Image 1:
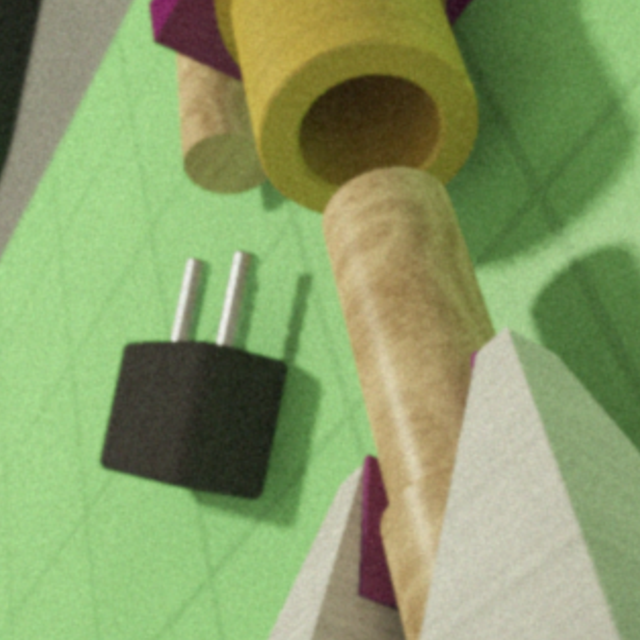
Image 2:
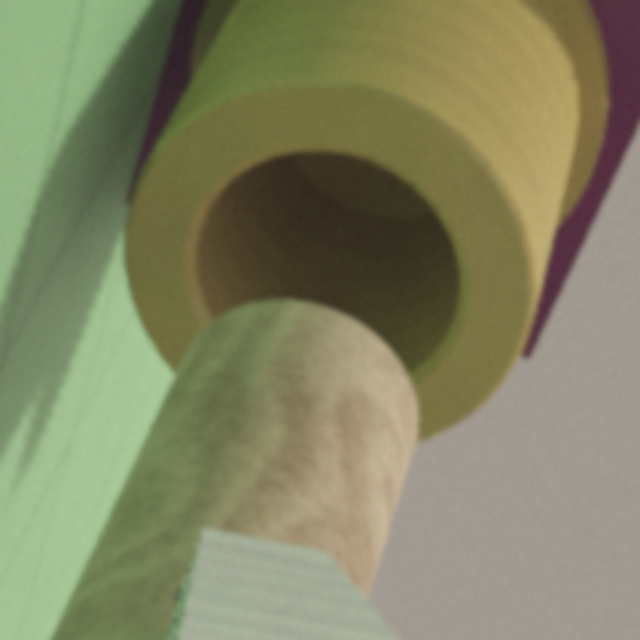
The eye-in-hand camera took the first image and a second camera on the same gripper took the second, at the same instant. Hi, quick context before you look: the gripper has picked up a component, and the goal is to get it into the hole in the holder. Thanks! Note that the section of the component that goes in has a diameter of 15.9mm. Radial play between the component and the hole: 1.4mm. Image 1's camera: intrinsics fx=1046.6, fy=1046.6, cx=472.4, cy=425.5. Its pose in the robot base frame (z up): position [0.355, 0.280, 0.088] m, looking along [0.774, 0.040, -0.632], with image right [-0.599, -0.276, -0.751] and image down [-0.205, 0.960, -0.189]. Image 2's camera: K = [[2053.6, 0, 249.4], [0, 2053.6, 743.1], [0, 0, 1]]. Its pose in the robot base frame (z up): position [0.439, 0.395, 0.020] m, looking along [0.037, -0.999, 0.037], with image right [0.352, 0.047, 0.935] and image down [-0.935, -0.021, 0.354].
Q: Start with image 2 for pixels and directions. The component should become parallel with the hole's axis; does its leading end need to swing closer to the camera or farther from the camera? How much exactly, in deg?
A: 0°

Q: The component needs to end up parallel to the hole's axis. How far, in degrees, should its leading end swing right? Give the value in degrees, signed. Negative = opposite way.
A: 0
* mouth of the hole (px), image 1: [371, 138]
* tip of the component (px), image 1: [387, 218]
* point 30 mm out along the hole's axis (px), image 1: [421, 312]
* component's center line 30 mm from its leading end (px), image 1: [445, 417]
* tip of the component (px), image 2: [295, 409]
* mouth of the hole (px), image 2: [324, 281]
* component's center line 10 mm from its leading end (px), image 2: [260, 500]
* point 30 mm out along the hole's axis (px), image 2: [225, 536]
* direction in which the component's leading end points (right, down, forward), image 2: [0.23, -0.66, 0.71]
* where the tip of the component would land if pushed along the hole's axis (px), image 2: [341, 289]
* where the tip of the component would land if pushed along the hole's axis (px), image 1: [363, 134]

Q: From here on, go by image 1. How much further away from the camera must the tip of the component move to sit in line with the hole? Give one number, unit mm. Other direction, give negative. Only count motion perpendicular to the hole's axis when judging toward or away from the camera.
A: 1.0

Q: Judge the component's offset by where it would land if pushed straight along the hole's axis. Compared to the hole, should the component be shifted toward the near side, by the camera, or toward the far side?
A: Toward the far side, 1.0 mm.

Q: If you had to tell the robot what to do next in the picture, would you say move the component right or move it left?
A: I'd say move it right.
